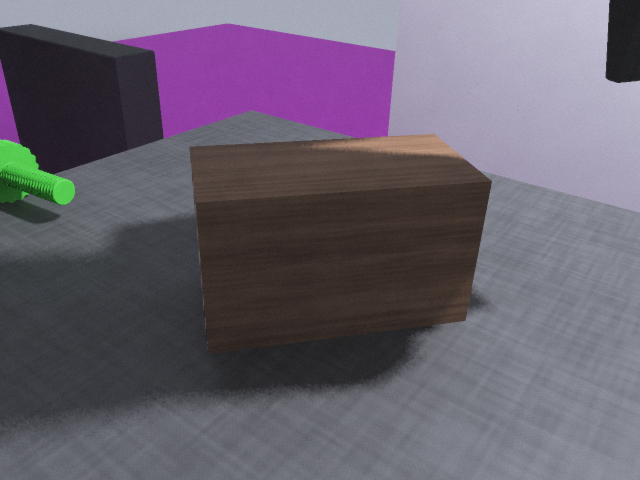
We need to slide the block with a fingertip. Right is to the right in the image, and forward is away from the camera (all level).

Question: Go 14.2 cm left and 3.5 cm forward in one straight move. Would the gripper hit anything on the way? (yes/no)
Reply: no
